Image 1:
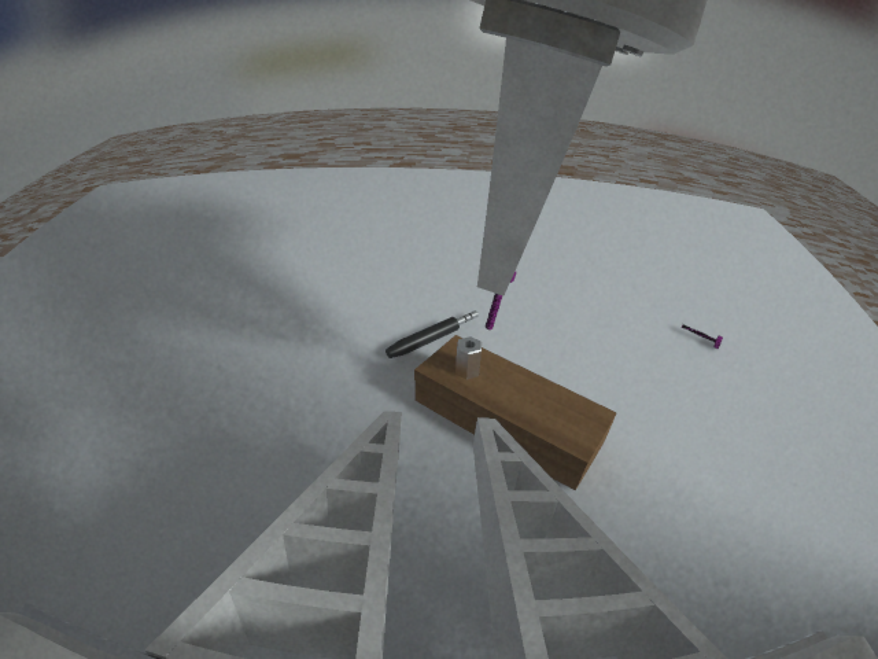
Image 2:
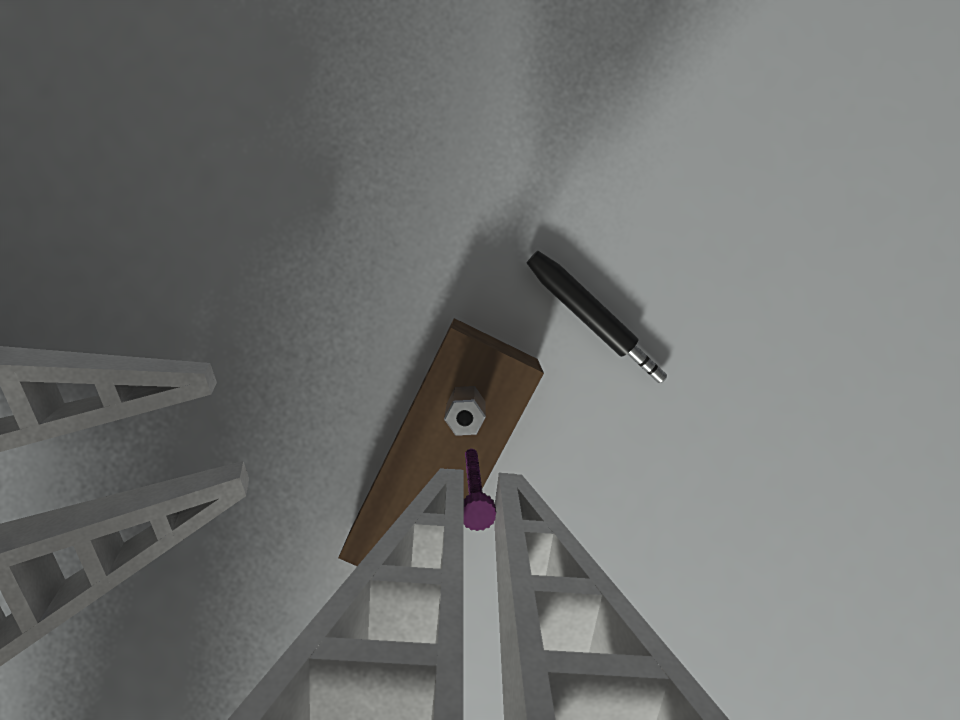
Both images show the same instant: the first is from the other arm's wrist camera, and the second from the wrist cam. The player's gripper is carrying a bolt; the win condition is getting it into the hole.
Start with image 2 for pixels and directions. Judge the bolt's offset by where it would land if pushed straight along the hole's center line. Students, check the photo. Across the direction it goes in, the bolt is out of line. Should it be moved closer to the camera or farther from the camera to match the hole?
Closer
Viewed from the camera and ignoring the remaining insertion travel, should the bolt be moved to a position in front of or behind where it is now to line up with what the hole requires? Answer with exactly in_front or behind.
in_front
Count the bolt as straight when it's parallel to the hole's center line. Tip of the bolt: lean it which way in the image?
Right
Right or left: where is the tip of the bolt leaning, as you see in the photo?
left
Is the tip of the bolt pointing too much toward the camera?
Yes
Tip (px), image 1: [488, 327]
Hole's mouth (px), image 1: [469, 344]
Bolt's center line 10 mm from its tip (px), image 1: [495, 304]
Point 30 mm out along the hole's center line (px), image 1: [474, 273]
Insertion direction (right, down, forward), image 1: [-0.01, 0.78, 0.62]
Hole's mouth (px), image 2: [464, 418]
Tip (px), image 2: [471, 453]
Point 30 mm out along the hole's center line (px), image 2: [460, 467]
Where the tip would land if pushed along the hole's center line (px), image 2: [471, 442]
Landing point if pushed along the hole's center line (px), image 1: [487, 343]
